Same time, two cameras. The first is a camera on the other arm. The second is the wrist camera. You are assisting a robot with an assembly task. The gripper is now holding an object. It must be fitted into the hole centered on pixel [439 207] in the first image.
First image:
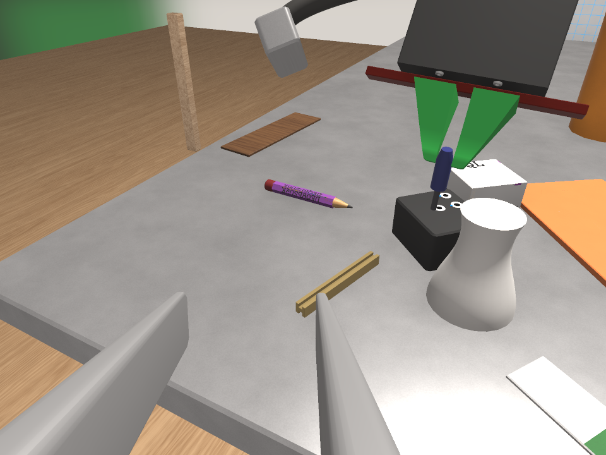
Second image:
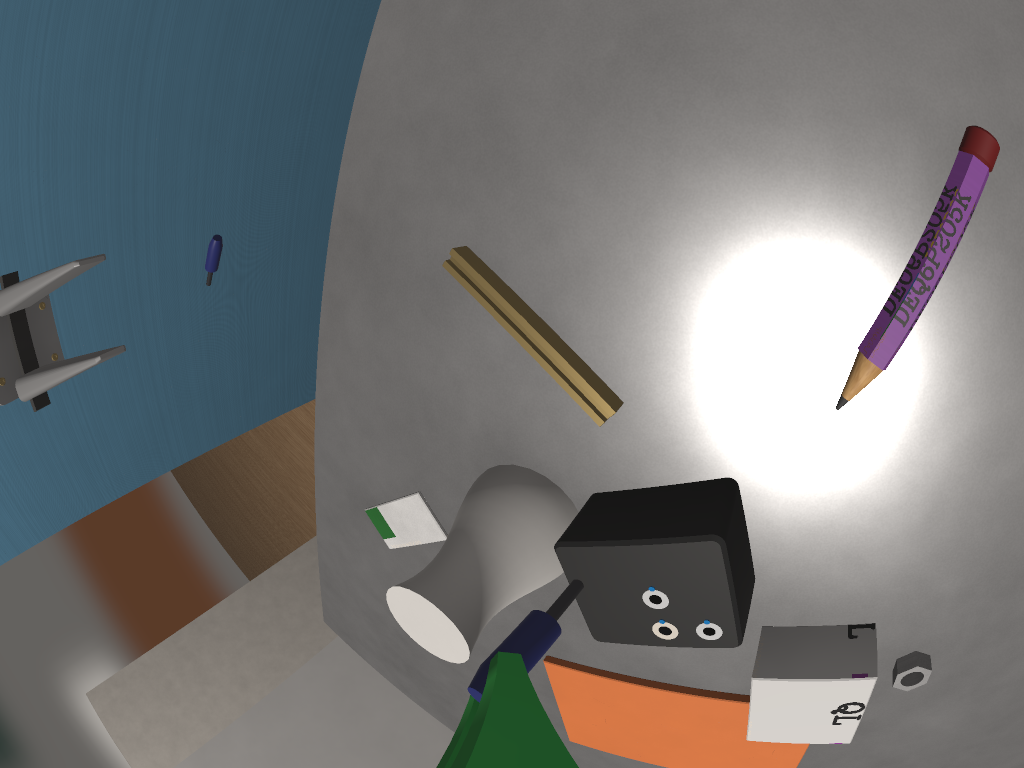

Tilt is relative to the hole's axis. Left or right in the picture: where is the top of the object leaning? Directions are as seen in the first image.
Right

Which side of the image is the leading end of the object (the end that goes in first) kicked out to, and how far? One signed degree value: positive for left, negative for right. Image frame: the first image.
2°

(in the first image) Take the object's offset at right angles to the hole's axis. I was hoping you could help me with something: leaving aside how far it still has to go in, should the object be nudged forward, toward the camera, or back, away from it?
back

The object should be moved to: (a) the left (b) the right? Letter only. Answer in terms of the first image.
b

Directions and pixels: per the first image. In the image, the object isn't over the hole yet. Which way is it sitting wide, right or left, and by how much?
Left, 4.0 mm

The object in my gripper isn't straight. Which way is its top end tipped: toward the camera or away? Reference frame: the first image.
Toward the camera.
